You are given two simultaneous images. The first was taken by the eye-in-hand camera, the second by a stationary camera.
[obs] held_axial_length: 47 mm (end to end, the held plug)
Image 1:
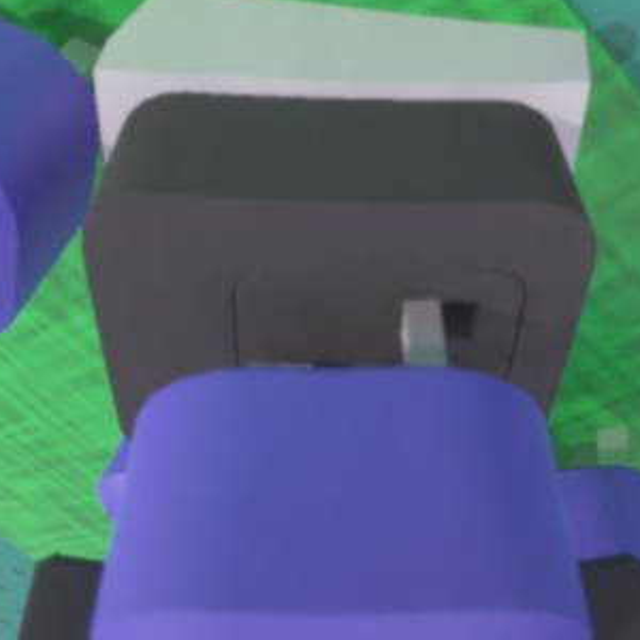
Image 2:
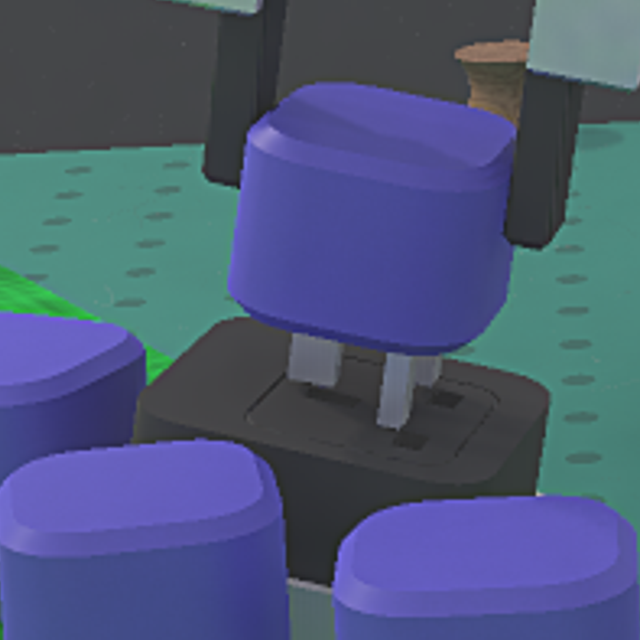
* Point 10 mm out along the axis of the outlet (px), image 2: x=382, y=351
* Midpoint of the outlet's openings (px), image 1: x=374, y=376
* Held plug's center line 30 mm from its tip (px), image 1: x=341, y=573
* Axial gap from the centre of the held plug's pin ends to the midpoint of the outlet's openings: 1.2 mm
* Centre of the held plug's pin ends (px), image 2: x=354, y=390
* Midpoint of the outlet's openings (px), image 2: x=374, y=407
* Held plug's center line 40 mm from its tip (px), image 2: x=387, y=166

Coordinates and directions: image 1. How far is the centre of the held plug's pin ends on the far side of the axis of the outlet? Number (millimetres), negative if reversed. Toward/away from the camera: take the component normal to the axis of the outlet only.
-2.7

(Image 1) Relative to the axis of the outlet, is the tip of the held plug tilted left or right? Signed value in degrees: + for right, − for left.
0.0
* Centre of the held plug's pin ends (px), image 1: x=340, y=371
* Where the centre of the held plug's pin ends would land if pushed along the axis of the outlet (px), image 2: x=353, y=396
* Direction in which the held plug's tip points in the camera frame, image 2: [-0.16, 0.96, 0.23]
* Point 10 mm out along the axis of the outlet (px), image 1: x=376, y=435
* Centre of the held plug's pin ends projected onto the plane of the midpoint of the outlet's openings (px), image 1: x=340, y=364

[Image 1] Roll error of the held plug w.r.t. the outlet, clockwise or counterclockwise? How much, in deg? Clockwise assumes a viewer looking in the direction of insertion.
Counterclockwise, 1.9°

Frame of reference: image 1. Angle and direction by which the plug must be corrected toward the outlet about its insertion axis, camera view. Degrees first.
1.9° clockwise

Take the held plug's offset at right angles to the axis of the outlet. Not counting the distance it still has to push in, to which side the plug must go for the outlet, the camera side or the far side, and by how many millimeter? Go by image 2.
To the camera side, 3.4 mm.

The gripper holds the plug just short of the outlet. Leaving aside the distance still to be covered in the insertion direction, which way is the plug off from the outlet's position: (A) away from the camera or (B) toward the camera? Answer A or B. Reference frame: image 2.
A
